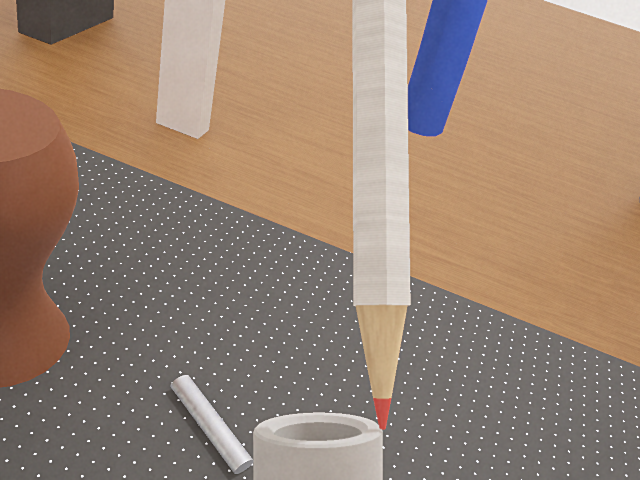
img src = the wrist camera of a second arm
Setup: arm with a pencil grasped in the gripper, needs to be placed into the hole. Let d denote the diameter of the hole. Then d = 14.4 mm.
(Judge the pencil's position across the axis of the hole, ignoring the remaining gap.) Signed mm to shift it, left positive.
10 mm
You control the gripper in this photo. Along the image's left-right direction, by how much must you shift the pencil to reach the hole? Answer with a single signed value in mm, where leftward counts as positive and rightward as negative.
+10 mm
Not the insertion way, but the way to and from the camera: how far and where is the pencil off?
2 mm too close to the camera
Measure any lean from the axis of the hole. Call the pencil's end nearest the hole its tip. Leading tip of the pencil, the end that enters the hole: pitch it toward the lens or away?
Away
